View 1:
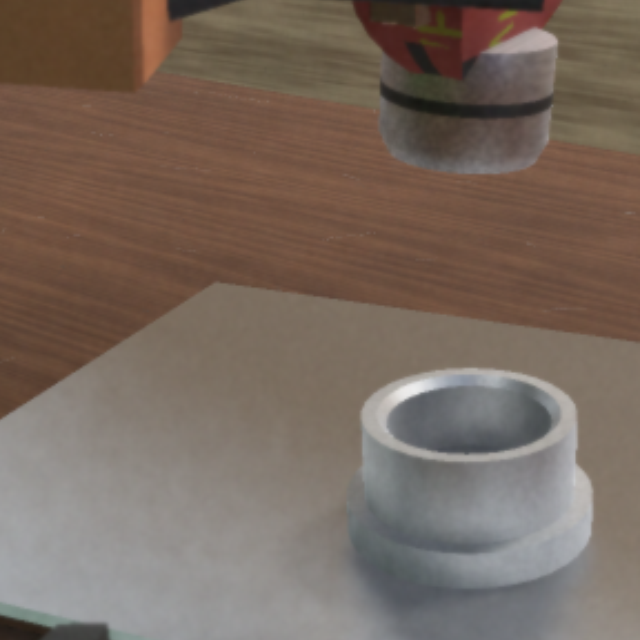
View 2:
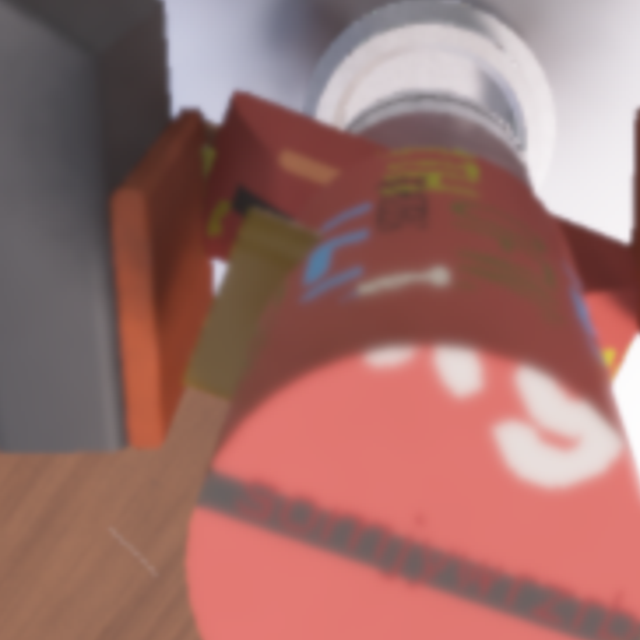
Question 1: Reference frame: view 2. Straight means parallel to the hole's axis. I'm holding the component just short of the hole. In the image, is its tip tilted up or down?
Up
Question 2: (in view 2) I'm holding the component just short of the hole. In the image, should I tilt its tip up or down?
Down
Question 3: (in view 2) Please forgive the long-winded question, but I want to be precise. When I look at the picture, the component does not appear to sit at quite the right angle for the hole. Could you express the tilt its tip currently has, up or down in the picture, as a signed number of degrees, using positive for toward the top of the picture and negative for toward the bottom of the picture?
+4°
